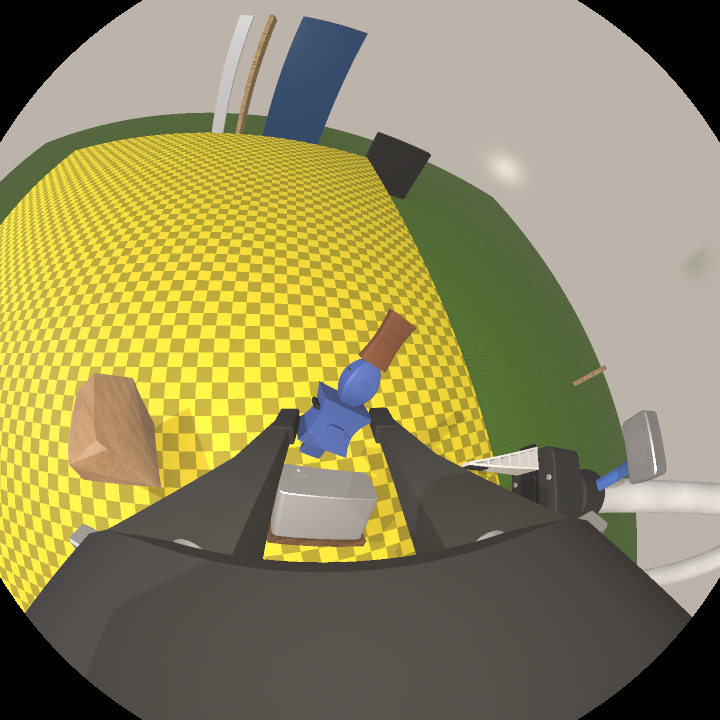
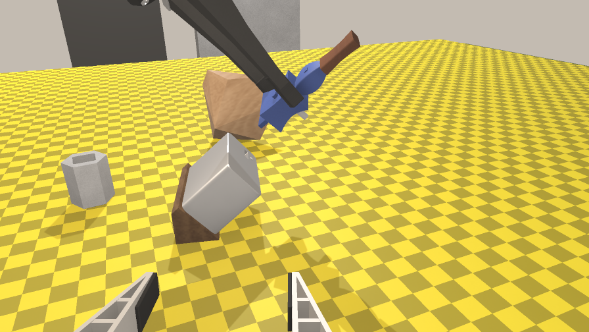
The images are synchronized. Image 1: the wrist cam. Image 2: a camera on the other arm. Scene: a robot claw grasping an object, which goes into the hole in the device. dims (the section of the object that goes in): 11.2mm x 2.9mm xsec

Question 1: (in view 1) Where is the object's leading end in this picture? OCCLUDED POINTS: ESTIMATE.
(309, 453)
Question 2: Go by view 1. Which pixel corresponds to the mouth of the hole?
(299, 475)
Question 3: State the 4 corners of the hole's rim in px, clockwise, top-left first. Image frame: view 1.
(288, 472), (309, 474), (309, 478), (288, 475)
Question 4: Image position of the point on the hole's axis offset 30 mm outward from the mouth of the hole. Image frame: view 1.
(310, 428)
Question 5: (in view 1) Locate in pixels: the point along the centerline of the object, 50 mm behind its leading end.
(368, 369)
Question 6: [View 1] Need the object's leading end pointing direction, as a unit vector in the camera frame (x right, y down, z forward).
[-0.56, 0.82, 0.12]
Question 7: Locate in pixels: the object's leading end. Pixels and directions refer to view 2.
(260, 122)
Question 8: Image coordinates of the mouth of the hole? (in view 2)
(246, 154)
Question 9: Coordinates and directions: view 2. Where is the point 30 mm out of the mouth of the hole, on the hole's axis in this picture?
(281, 122)
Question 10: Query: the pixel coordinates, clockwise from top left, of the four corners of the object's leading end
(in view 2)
(259, 116), (262, 118), (261, 128), (258, 125)
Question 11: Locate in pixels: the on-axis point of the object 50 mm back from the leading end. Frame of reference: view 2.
(319, 70)
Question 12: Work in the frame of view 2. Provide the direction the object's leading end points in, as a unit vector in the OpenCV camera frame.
[-0.71, 0.54, 0.45]
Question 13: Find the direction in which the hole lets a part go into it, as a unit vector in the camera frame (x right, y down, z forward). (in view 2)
[-0.74, 0.65, 0.16]
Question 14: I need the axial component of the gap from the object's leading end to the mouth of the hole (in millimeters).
21 mm
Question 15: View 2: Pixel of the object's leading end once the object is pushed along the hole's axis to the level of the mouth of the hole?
(235, 144)
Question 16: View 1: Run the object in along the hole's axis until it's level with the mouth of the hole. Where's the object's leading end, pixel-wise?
(301, 486)
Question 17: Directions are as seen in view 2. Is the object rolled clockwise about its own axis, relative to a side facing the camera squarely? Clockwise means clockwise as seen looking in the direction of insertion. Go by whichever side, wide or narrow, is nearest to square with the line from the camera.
No
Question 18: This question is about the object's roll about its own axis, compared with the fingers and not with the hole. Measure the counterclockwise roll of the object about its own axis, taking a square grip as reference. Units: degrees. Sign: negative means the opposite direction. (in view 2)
13
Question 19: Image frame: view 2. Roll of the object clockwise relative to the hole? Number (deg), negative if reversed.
-4
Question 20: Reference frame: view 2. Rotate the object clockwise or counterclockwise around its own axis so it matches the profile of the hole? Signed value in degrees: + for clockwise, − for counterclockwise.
4
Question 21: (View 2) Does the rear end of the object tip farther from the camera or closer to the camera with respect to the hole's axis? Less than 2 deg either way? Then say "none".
Closer
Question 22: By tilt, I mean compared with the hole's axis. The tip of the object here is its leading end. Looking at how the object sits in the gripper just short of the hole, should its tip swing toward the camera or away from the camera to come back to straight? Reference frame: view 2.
Its tip should swing 18° toward the camera.
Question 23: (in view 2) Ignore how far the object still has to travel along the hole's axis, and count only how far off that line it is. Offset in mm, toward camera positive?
3 mm
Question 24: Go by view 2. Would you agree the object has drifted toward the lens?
Yes
